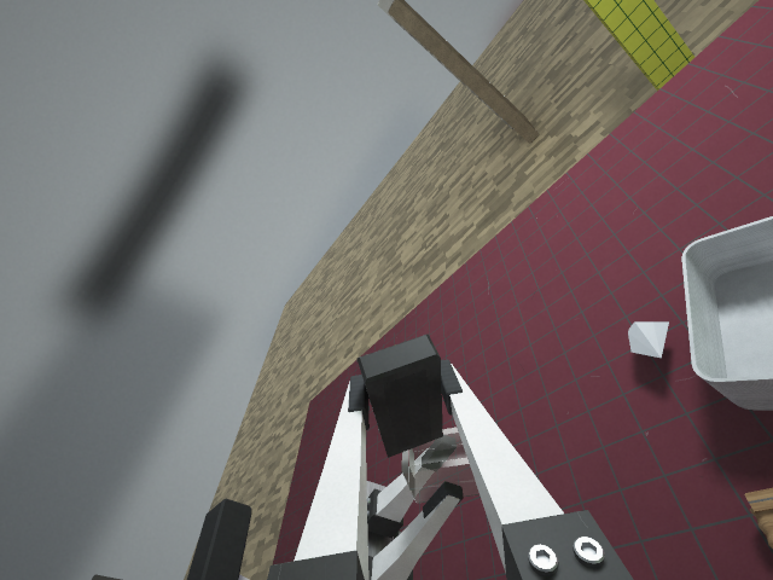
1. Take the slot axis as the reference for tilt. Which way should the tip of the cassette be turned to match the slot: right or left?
Right
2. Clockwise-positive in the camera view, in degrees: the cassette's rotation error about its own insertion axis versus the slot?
-17°
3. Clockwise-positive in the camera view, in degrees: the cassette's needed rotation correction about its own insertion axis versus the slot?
17°
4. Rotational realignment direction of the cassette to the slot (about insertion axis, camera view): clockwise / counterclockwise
clockwise
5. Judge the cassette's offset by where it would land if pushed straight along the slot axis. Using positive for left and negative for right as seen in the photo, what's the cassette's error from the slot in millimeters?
+10 mm
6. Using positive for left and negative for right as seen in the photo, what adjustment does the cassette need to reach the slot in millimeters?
-10 mm
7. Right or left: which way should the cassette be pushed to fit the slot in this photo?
It should be pushed to the right.
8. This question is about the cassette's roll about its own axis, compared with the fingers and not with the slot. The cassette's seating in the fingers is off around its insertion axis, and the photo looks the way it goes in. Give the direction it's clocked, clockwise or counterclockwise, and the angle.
counterclockwise, 11°
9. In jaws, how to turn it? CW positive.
+11°
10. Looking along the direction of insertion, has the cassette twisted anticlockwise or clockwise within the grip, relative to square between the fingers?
anticlockwise
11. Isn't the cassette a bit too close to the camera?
No
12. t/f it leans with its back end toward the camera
true
